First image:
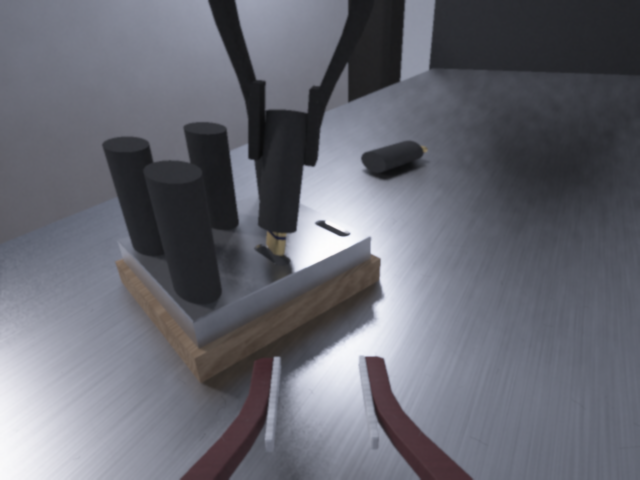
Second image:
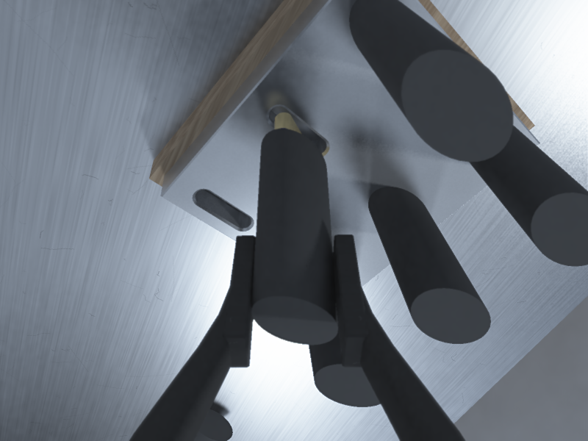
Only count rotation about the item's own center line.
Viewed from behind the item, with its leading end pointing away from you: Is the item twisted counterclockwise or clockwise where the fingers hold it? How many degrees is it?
Counterclockwise, 23.5 degrees
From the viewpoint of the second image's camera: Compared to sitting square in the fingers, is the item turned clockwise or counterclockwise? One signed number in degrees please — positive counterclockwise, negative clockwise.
23.5
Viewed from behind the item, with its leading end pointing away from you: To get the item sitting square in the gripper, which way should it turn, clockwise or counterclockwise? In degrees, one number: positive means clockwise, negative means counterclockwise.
23.5
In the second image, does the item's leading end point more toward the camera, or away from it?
Away
